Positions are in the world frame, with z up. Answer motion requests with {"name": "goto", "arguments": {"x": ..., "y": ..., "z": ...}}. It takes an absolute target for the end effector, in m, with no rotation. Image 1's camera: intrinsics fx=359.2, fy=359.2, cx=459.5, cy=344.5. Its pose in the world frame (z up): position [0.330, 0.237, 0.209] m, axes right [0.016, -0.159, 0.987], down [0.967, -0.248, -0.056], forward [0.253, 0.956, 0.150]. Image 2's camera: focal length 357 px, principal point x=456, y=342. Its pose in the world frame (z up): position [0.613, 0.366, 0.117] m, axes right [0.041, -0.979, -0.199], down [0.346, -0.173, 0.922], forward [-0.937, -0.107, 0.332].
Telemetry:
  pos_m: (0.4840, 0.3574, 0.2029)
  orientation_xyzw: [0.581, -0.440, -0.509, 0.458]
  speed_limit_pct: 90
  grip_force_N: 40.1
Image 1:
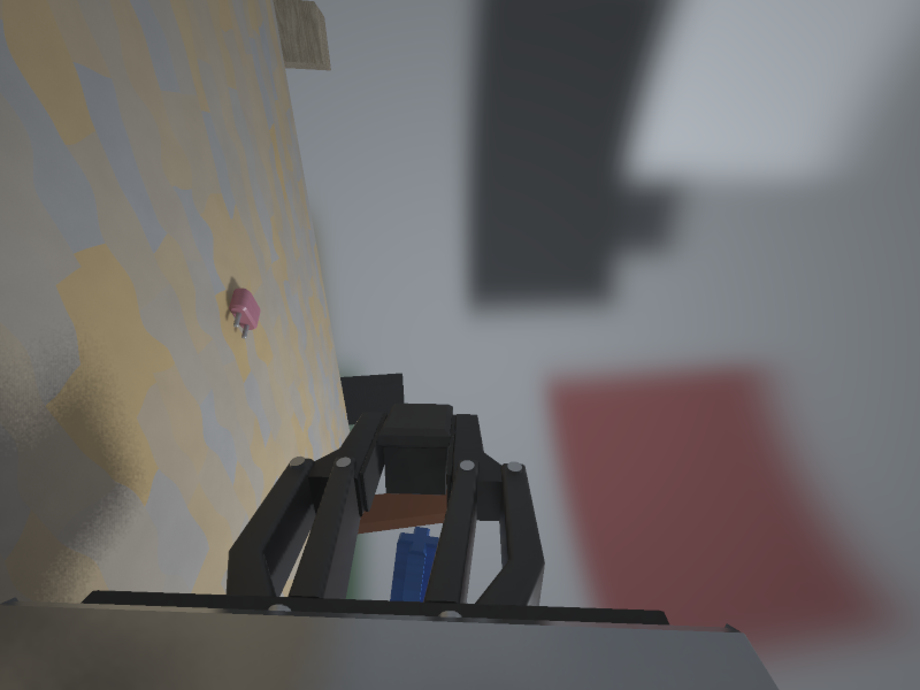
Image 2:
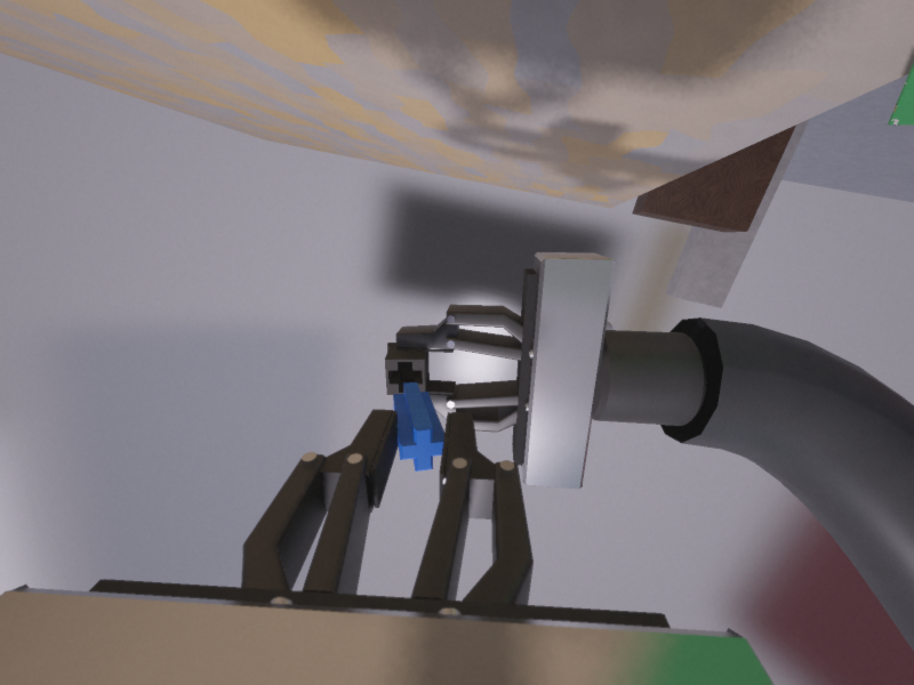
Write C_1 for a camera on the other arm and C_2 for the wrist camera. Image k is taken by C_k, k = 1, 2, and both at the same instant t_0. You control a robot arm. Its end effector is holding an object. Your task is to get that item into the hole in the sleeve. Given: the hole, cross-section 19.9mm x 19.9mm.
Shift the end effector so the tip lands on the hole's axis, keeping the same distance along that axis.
{"name": "goto", "arguments": {"x": 0.4840, "y": 0.3624, "z": 0.2037}}
